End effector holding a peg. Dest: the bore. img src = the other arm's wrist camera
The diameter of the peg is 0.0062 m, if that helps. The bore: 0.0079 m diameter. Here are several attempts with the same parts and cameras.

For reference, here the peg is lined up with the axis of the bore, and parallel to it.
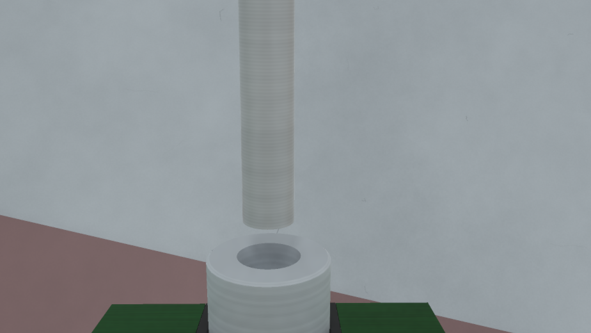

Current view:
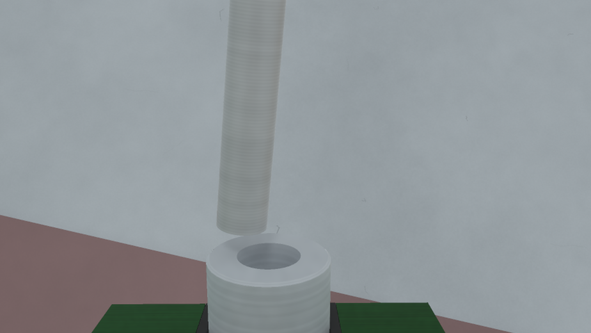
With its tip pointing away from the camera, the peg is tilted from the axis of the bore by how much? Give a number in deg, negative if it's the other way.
2
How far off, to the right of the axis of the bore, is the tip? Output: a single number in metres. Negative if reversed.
-0.0033
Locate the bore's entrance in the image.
(268, 255)
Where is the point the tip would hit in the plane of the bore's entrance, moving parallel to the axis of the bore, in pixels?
(242, 252)

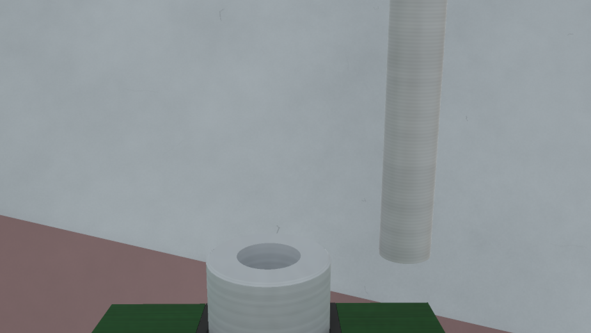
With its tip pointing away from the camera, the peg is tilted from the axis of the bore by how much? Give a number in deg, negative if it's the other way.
0
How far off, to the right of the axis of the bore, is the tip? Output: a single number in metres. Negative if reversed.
0.0165
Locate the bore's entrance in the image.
(268, 255)
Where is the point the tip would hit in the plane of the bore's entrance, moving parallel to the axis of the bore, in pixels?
(404, 258)

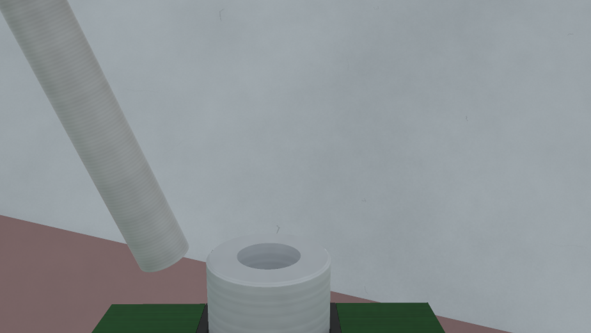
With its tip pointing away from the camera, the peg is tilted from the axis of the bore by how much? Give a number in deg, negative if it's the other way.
6
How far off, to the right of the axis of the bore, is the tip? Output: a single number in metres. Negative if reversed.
-0.0124
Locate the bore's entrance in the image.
(268, 255)
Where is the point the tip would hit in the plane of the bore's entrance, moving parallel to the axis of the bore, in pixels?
(165, 265)

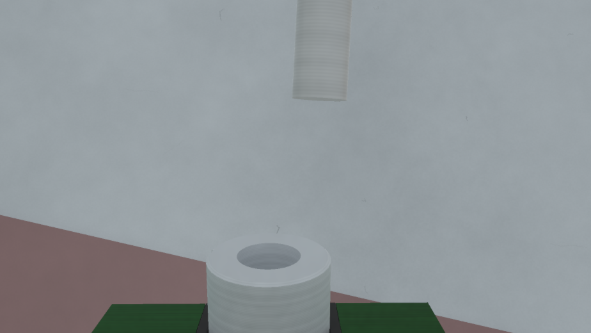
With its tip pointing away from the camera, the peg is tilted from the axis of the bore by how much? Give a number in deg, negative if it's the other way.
-14
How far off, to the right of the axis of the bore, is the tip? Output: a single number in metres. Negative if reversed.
0.0059
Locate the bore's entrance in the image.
(268, 255)
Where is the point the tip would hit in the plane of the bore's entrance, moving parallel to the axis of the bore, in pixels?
(317, 259)

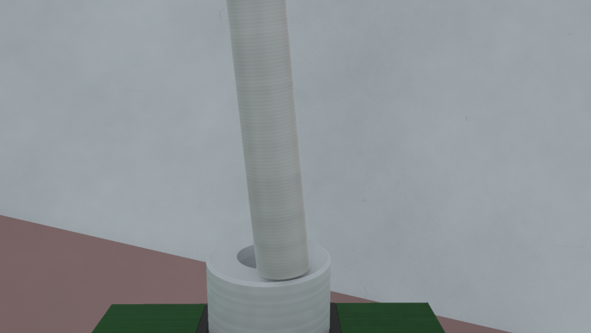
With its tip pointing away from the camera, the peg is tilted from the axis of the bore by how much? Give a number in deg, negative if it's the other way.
-1
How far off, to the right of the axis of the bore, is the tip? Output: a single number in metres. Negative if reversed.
0.0017
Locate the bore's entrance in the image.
(268, 255)
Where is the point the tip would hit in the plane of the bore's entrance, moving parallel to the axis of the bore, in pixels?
(283, 271)

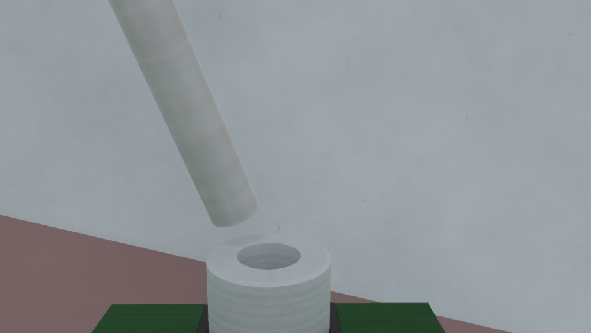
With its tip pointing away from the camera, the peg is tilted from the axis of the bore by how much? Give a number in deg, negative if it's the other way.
10
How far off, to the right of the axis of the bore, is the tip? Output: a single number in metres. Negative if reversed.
-0.0040
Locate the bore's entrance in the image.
(268, 255)
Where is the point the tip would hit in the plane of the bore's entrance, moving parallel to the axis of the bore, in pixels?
(236, 248)

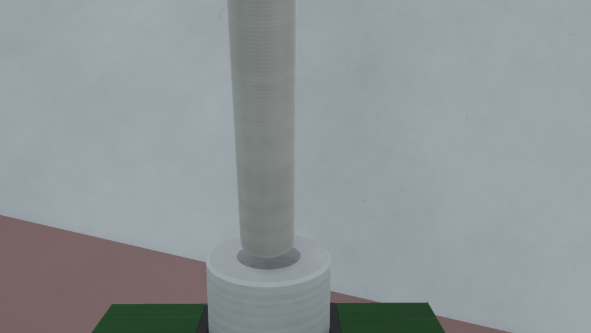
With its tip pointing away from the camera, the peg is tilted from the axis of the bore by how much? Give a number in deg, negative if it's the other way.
19
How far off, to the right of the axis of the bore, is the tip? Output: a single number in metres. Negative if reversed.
-0.0001
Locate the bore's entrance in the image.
(268, 255)
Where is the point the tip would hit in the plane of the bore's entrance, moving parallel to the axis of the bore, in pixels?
(268, 273)
